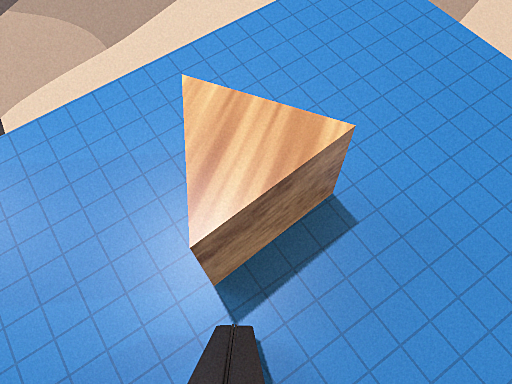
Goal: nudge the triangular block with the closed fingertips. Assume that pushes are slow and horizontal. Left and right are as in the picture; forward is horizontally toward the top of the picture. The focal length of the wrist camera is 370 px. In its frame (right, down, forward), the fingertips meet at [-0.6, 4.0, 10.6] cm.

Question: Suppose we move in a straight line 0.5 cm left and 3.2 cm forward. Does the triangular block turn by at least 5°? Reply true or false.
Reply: true

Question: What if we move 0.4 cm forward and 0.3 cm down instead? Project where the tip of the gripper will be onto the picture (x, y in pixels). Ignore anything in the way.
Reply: [236, 316]

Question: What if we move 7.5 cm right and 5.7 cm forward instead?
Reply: [452, 157]

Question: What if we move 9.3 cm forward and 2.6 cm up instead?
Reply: [235, 30]
